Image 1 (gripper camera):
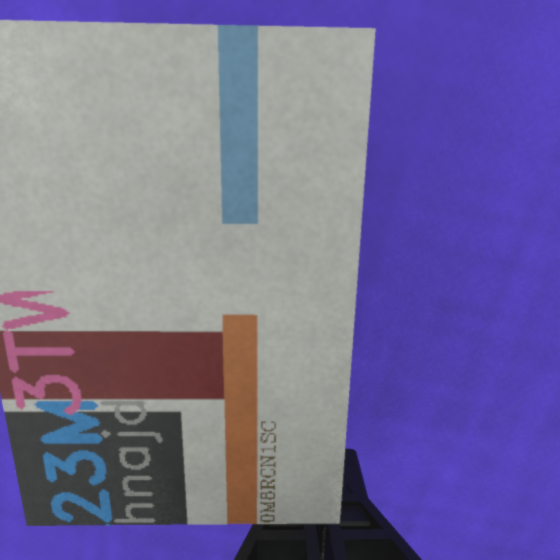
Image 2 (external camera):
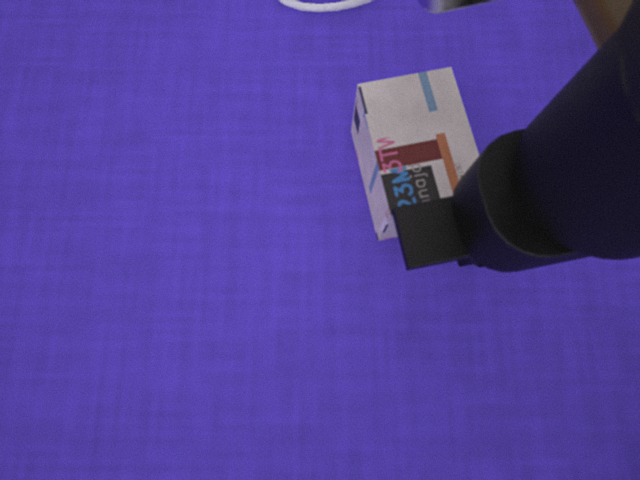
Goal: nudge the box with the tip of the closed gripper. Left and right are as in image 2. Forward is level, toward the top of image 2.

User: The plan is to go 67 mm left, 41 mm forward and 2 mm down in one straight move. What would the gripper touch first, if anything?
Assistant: The box
